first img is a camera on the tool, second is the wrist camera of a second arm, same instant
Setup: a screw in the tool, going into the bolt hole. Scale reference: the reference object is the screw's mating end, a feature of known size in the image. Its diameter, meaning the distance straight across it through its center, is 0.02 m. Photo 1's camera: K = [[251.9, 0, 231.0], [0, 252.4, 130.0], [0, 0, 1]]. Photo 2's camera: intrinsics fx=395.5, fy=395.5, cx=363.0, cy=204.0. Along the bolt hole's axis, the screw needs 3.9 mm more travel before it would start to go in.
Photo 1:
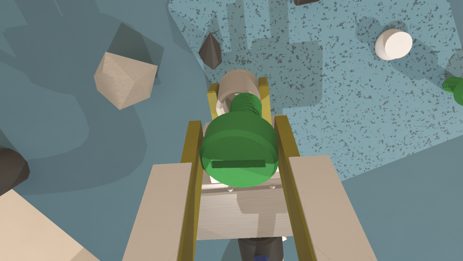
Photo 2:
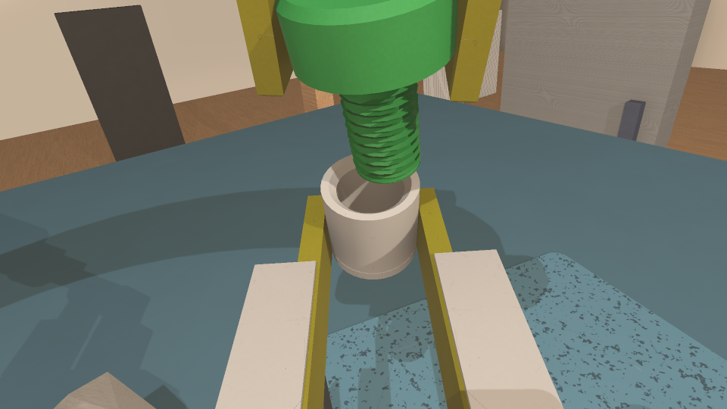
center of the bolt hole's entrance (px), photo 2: (369, 183)
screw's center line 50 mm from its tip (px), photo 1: (237, 163)
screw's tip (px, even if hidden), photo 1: (246, 105)
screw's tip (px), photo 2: (387, 162)
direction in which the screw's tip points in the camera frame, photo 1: [0.13, -0.62, 0.78]
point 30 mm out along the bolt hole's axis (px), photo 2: (363, 92)

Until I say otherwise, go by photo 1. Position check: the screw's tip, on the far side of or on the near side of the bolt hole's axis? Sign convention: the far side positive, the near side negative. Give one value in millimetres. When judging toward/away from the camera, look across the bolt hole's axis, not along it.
-5.0
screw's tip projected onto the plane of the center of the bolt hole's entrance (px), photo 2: (387, 172)
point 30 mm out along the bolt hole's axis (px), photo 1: (237, 138)

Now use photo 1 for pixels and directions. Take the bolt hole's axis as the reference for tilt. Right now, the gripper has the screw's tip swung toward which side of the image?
Right

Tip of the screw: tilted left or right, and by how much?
Right by 4.8°
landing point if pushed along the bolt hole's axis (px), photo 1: (246, 102)
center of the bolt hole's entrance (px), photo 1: (238, 108)
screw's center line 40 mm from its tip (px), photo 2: (369, 26)

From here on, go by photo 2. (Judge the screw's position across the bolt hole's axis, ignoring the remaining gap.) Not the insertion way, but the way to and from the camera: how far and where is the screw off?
4.4 mm too far from the camera

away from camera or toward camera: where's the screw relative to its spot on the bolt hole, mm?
away from camera, 4.4 mm
